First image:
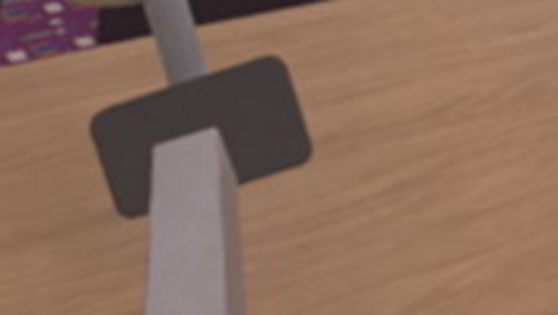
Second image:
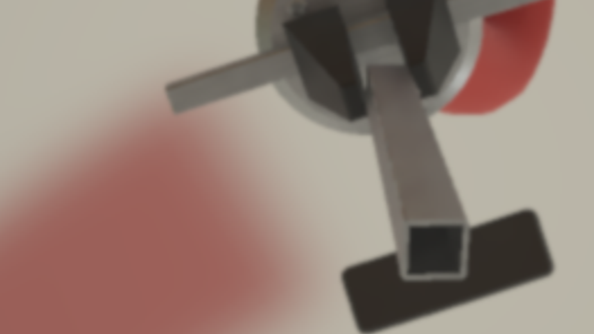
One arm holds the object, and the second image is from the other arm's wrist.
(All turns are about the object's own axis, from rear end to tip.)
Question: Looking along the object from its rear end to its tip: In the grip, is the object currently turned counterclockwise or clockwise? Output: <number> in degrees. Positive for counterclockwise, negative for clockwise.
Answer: 19
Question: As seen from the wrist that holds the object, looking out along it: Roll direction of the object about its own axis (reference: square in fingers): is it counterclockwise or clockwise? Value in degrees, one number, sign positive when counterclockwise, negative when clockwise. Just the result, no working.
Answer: 19
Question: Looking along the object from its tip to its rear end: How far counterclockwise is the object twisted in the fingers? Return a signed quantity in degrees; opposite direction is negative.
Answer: -19
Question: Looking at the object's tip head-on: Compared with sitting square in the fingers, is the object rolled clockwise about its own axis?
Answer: Yes
